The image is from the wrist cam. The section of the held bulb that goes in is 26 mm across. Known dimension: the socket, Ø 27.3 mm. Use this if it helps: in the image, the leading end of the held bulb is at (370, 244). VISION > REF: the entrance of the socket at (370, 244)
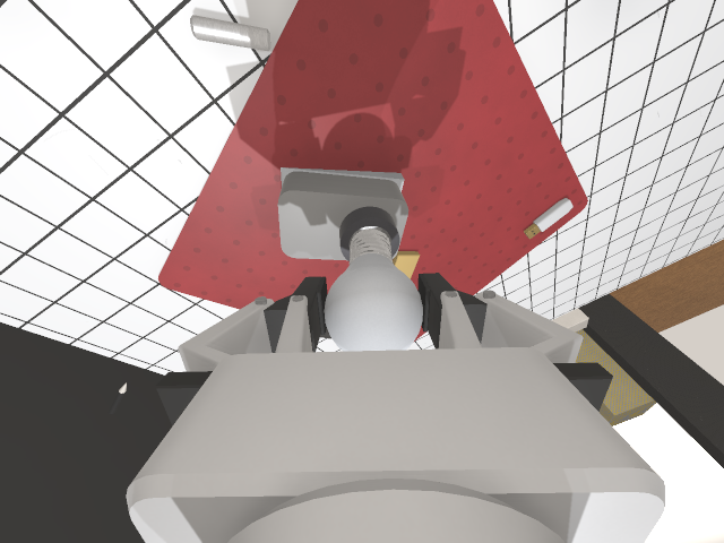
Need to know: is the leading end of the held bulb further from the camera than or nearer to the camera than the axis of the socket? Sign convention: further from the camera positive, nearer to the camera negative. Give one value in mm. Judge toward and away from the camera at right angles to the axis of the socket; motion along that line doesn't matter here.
-0.6
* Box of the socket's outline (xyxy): [349, 226, 391, 260]
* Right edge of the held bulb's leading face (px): (388, 241)
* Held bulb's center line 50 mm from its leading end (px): (372, 302)
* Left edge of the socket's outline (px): (349, 248)
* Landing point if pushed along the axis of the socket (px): (369, 243)
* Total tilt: 5 degrees
